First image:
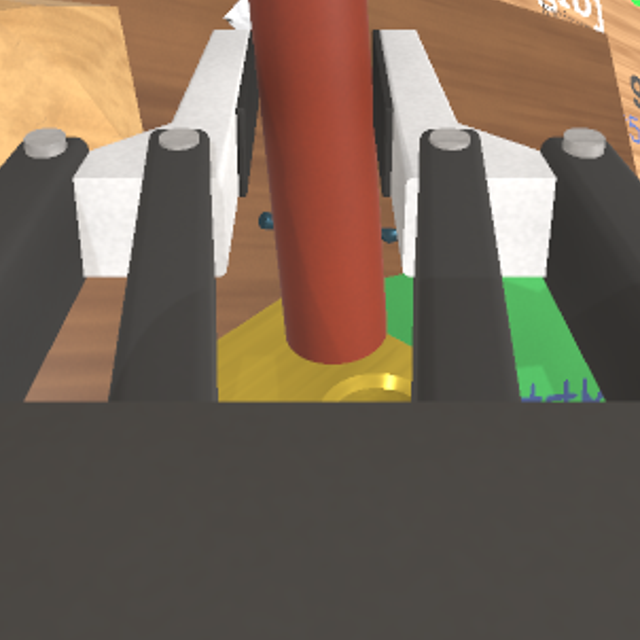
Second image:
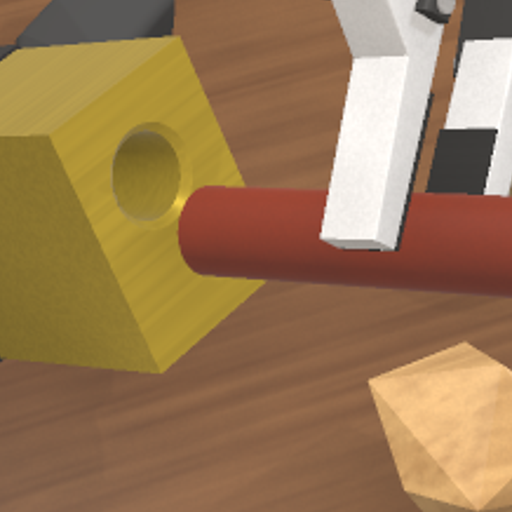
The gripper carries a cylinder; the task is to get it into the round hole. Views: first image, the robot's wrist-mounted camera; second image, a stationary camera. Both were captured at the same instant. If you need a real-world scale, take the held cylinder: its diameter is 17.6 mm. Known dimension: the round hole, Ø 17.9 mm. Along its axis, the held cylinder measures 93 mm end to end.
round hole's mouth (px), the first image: (382, 416)
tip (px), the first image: (336, 330)
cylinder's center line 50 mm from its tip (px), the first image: (313, 63)
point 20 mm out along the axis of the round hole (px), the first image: (389, 318)
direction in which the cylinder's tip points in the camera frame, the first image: [0.08, 0.92, 0.38]
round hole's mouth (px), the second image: (152, 175)
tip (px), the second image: (207, 230)
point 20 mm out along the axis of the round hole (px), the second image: (222, 175)
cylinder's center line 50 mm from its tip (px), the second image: (419, 242)
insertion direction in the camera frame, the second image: [-0.62, -0.02, 0.78]
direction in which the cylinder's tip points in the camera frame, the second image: [-0.71, -0.04, 0.71]
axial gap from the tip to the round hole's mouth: 10.8 mm
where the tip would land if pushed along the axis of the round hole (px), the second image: (171, 230)
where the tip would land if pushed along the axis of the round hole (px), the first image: (333, 380)
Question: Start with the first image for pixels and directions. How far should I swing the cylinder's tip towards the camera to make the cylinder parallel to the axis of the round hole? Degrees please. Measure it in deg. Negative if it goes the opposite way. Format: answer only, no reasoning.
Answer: 1
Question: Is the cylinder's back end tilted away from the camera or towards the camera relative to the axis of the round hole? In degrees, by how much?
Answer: towards, 1°
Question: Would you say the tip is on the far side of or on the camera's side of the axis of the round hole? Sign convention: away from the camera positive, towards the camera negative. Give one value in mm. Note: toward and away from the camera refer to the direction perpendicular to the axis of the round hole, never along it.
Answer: 7.9
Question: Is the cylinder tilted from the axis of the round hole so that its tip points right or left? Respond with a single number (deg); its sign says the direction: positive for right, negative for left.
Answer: 6
